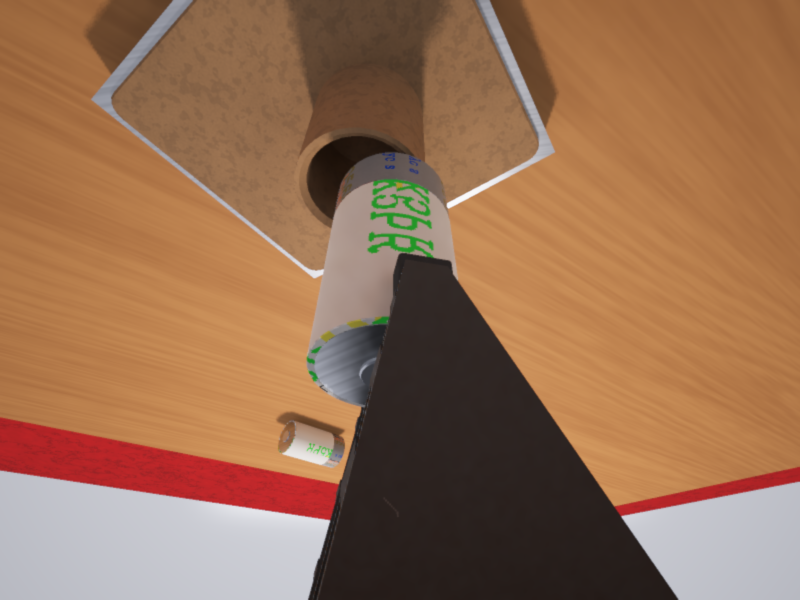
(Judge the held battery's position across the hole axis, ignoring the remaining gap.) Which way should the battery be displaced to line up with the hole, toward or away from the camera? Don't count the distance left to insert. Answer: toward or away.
toward
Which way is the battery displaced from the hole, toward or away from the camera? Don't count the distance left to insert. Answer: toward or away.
away
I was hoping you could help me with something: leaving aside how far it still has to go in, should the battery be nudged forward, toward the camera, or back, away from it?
forward
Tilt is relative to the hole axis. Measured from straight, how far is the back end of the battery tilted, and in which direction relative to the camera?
3.8°, toward the camera
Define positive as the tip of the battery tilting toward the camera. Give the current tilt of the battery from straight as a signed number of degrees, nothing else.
-3.8
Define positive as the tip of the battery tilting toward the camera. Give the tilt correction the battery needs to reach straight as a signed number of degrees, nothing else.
3.8
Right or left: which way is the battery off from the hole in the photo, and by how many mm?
Right, 9.9 mm
